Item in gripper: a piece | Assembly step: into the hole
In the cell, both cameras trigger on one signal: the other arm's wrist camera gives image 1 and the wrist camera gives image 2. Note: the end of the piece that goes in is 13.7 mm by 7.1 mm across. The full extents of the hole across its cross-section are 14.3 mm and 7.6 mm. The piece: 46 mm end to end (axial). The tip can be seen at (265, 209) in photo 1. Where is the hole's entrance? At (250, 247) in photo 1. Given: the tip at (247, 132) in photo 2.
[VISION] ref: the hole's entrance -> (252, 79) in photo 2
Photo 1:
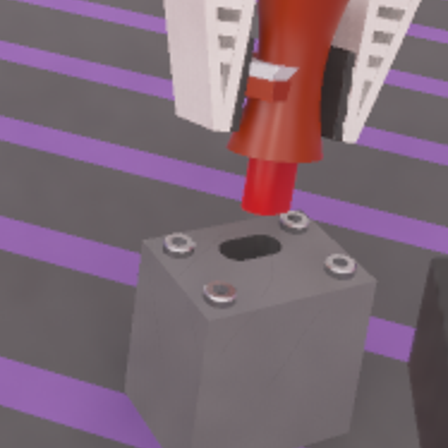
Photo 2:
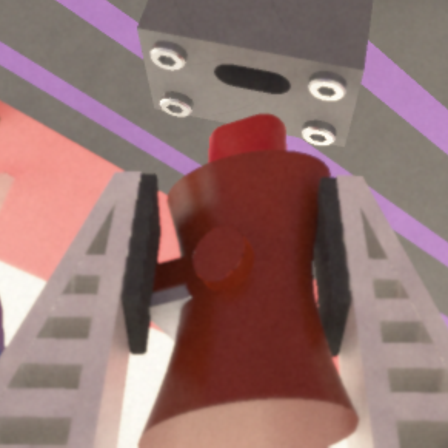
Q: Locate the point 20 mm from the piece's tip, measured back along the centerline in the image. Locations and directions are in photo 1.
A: (282, 113)
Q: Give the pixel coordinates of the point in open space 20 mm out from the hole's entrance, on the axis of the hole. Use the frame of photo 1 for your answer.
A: (263, 162)
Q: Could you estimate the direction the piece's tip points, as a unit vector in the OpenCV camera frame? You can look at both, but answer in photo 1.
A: [-0.17, 0.98, -0.04]
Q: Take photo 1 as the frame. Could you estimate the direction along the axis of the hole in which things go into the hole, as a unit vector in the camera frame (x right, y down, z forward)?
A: [-0.12, 0.95, 0.28]
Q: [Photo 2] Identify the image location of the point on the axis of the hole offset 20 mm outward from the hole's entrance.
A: (225, 183)
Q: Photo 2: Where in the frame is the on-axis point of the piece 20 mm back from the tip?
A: (246, 235)
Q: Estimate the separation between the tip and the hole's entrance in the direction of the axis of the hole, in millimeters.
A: 10
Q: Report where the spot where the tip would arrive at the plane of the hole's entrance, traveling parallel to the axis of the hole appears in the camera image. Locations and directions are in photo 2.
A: (258, 85)
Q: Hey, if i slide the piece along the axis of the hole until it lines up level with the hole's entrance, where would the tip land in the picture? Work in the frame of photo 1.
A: (259, 250)
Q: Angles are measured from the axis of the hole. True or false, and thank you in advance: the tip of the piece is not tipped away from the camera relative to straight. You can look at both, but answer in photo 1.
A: True
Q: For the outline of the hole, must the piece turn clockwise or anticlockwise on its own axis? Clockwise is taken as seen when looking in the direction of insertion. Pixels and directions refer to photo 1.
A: Clockwise
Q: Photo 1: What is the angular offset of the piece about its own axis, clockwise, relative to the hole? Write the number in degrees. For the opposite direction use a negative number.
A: -26
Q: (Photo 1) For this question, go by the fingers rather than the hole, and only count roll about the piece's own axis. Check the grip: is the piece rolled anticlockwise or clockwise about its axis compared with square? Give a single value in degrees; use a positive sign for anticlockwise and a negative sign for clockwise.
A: 26
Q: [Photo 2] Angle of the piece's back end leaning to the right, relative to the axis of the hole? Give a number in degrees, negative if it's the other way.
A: 10
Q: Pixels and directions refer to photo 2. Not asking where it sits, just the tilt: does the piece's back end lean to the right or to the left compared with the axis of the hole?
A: Right
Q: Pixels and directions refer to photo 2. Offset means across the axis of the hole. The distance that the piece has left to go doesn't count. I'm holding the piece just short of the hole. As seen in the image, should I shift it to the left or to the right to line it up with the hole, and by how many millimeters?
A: To the left, 1 mm
